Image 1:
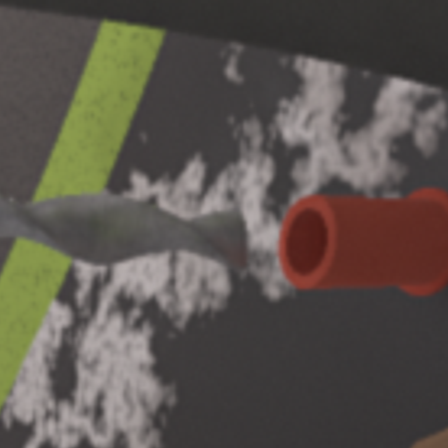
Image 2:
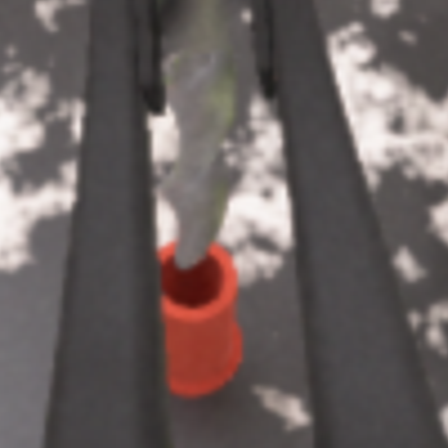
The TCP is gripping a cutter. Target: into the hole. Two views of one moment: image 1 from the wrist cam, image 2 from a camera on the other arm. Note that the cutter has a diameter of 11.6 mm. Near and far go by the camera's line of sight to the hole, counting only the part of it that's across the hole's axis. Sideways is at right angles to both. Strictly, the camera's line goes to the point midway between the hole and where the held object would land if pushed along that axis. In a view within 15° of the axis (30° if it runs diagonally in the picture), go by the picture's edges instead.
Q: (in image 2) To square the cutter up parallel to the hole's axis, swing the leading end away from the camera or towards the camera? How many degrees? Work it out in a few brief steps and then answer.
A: If it were straight, the cutter would be seen about 27° from end-on
It's seen about 28° from end-on
Its tail end leans 28 - 27 = 1° away from the camera, so its leading end points towards the camera
Answer: away, 1°
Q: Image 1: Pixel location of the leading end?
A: (239, 239)
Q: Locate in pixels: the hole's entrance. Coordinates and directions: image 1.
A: (306, 241)
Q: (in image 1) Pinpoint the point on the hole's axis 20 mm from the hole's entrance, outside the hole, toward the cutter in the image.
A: (212, 238)
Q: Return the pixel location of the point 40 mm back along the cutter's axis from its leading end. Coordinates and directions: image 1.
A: (20, 221)
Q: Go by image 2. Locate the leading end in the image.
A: (192, 240)
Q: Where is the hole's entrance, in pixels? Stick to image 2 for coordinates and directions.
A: (191, 278)
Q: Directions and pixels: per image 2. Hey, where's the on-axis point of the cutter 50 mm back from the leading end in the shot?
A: (198, 77)
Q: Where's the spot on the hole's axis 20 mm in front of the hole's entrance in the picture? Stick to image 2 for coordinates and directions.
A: (192, 225)
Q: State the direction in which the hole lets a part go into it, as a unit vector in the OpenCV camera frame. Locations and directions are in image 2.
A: [0.00, 0.39, 0.92]
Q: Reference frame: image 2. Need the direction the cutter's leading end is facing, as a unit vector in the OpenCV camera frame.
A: [-0.01, 0.40, 0.92]
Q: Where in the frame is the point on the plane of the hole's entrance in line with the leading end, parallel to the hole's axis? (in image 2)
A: (191, 278)
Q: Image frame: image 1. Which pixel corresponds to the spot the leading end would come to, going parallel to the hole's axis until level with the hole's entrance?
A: (306, 241)
